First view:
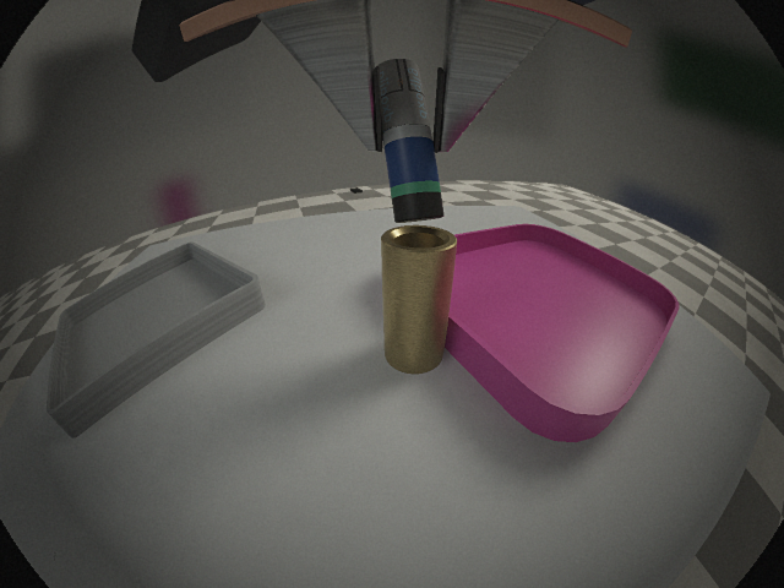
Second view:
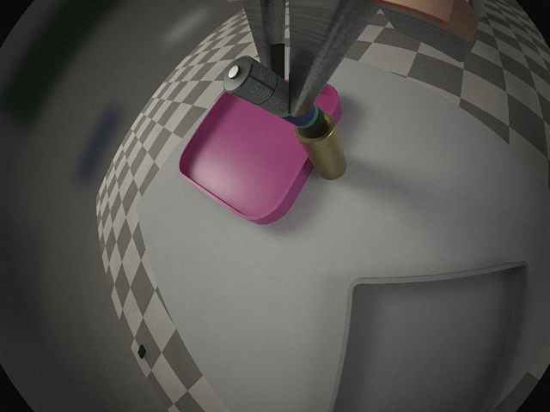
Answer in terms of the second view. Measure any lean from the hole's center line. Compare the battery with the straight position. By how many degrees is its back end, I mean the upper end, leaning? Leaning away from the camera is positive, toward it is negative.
-13°
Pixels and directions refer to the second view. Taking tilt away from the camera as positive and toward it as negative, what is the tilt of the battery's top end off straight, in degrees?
-13°
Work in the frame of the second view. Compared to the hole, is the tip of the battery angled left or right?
Right.
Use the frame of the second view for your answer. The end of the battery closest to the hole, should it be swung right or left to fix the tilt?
It should be swung left.
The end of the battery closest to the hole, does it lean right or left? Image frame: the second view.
It leans right.
